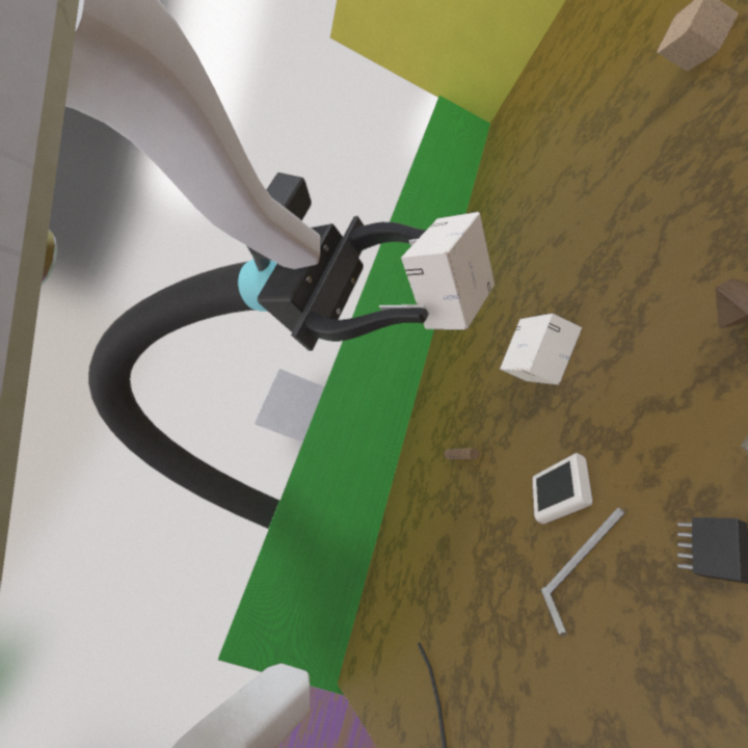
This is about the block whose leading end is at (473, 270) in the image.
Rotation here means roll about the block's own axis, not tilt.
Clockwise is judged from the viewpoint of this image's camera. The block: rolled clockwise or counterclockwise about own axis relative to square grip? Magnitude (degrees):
19° clockwise
